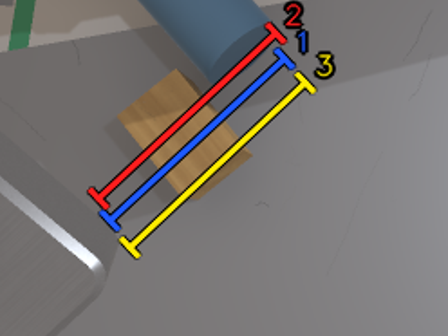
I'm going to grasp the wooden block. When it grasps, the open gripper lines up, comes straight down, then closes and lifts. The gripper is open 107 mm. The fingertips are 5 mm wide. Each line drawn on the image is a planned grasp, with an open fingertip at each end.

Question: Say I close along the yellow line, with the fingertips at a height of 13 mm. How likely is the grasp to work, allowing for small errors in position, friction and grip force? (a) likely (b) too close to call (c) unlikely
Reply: a
